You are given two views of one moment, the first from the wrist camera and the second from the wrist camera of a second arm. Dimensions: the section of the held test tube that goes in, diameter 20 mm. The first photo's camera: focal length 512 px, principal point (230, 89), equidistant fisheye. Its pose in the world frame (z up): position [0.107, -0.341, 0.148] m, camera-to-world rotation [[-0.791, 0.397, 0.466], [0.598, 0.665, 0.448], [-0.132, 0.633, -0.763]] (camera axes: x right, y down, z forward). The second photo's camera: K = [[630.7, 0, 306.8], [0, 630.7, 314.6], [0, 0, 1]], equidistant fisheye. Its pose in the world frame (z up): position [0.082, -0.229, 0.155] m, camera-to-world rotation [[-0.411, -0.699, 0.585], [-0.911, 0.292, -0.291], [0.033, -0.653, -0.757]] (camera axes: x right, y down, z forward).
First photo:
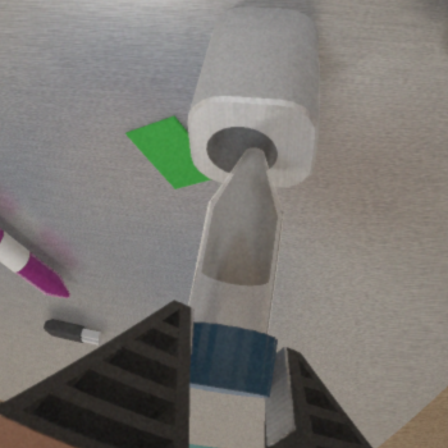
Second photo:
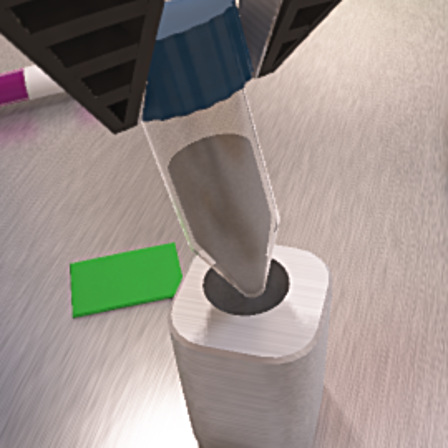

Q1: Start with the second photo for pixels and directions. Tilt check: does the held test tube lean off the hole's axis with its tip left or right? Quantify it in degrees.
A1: right, 12°

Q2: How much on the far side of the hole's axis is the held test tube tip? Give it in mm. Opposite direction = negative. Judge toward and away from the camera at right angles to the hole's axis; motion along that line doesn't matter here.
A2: -4.7

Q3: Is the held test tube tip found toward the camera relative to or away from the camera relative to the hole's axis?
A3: toward

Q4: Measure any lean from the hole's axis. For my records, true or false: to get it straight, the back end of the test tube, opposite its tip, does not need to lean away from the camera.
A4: True

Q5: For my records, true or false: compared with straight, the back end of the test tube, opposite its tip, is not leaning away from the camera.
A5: False

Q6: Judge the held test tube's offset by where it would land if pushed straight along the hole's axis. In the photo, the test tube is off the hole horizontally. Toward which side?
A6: The right side

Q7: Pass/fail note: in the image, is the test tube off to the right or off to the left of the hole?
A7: Off to the right
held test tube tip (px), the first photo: (254, 152)
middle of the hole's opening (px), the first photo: (241, 152)
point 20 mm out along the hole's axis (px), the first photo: (232, 207)
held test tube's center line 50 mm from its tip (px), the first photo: (226, 330)
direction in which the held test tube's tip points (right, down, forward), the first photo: [0.16, -0.79, 0.59]
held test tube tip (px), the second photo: (254, 290)
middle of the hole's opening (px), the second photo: (246, 282)
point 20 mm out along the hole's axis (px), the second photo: (242, 217)
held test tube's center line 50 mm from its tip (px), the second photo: (188, 92)
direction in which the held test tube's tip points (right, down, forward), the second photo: [0.19, 0.70, 0.69]
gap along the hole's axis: 2.3 mm
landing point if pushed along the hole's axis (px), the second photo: (254, 297)
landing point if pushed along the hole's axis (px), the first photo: (255, 146)
